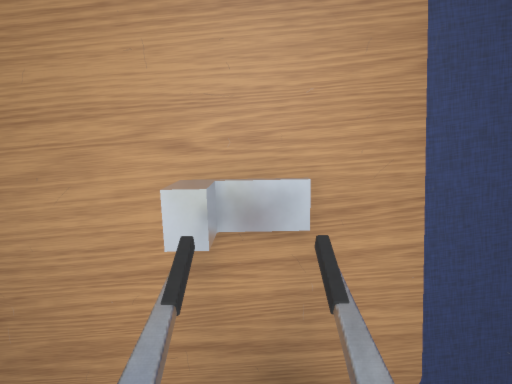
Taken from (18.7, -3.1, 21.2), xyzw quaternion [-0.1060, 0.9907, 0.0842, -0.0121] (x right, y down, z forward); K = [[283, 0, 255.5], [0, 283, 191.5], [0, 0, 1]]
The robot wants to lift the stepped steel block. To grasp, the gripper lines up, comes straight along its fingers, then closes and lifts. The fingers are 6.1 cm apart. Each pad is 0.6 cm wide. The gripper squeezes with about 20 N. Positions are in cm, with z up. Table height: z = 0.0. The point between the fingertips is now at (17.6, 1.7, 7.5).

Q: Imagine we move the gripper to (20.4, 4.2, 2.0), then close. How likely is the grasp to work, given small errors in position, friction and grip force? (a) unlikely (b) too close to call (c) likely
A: b

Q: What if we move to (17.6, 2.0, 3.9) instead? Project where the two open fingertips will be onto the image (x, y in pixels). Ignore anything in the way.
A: (205, 226) and (301, 225)

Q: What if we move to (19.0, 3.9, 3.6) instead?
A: (180, 248) and (273, 247)

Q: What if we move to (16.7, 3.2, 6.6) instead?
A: (208, 265) and (320, 264)
